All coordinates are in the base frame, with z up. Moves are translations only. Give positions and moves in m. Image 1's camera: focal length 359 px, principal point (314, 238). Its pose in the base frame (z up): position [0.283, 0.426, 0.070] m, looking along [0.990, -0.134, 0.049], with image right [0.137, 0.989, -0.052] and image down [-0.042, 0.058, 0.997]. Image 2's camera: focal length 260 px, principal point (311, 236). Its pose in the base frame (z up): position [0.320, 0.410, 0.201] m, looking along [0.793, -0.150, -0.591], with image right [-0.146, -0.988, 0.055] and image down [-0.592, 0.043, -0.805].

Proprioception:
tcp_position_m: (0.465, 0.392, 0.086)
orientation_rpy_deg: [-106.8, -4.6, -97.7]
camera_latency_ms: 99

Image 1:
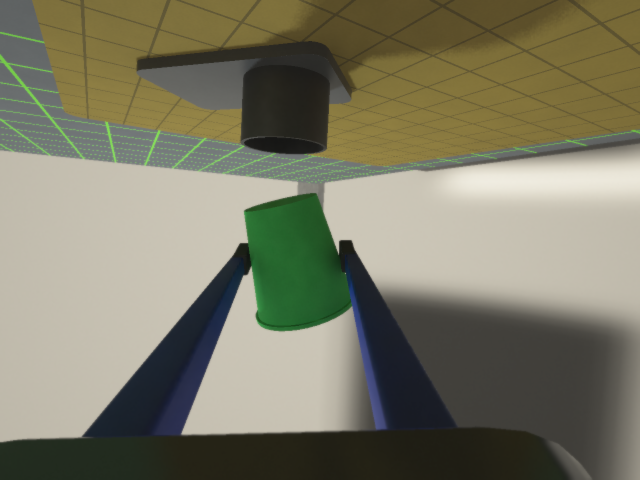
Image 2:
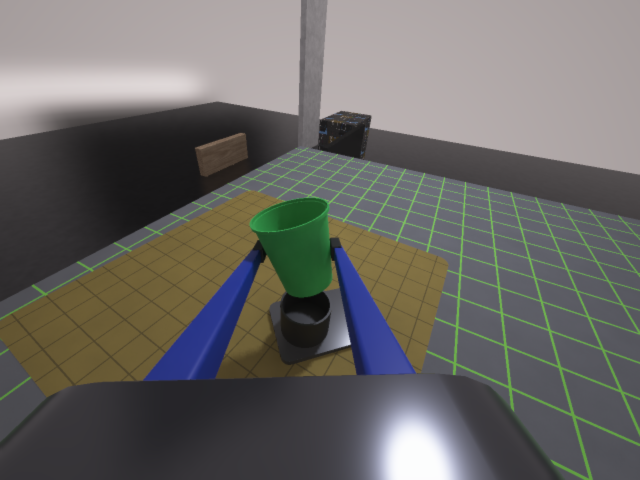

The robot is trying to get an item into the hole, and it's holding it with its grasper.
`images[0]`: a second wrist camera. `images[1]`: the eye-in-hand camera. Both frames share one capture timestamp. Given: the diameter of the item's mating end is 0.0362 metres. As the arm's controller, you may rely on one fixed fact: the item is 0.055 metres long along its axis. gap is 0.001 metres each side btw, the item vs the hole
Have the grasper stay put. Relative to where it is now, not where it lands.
(0.000, 0.000, 0.000)
